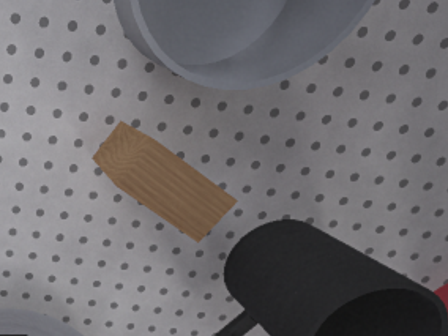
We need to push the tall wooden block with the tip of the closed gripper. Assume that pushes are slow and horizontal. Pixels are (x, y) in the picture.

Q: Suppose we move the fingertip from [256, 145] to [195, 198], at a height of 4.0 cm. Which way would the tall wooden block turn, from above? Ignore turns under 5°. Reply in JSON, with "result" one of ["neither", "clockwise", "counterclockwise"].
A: {"result": "clockwise"}
